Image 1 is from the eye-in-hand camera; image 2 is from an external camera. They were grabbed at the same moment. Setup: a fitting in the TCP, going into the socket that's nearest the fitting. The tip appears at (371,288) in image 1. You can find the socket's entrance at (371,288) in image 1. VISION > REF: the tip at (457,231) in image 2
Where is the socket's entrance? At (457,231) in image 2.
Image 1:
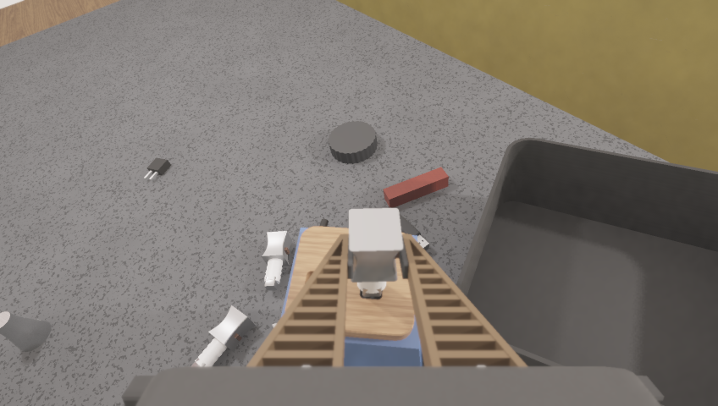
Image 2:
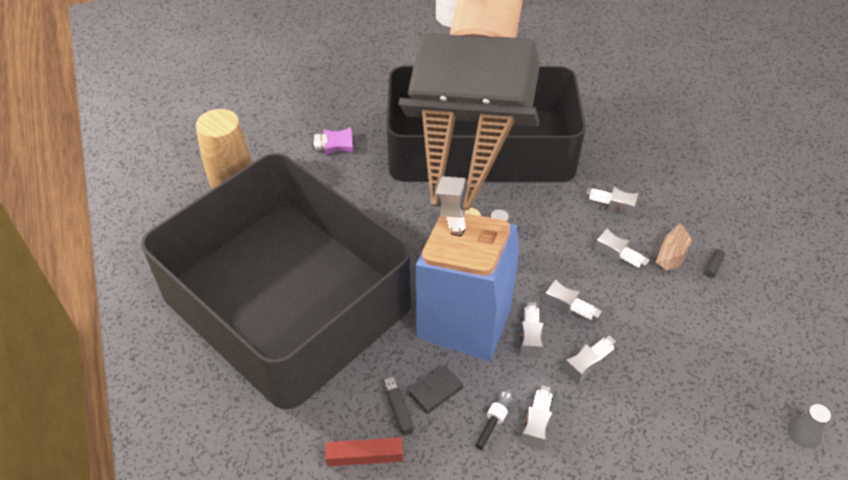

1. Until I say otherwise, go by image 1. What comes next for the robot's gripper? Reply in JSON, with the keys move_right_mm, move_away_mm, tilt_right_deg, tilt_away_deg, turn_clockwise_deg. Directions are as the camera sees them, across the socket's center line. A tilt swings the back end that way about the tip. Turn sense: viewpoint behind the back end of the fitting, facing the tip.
{"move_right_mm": 0.0, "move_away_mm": 0.0, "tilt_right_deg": 0, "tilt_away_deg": 0, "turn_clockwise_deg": 6}
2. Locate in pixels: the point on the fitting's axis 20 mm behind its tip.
(372,267)
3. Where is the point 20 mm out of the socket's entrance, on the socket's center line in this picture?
(372,268)
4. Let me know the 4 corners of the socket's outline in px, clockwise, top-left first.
(361,278), (382,279), (381,299), (360,297)
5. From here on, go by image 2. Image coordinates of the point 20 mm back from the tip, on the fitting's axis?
(455,213)
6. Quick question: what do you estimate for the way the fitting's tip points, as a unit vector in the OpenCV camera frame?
[0.14, 0.68, 0.72]
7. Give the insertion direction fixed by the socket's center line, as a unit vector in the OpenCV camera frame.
[0.14, 0.68, 0.72]
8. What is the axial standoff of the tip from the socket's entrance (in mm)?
0.4 mm
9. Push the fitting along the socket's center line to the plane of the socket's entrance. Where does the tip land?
(457,231)
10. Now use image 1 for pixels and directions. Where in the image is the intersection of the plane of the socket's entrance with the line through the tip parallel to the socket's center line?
(371,288)
